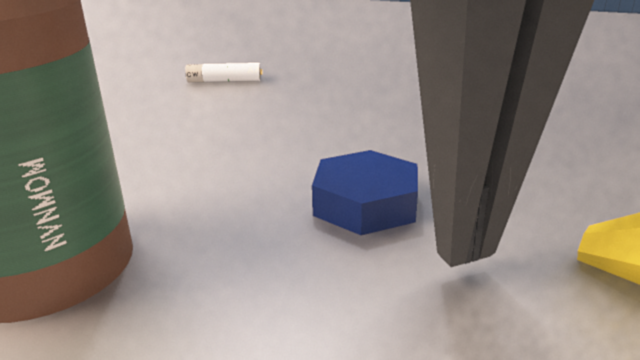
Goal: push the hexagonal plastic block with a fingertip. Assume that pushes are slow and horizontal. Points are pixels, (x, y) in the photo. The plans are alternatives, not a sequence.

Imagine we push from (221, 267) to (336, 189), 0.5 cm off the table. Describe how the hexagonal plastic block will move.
It slides, and turns clockwise by about 35° (seen from above).

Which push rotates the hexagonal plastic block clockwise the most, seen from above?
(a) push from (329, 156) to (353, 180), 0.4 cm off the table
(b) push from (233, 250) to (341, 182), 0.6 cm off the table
(b)

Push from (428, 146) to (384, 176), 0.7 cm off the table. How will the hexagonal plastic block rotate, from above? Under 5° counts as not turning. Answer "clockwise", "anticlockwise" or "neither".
neither
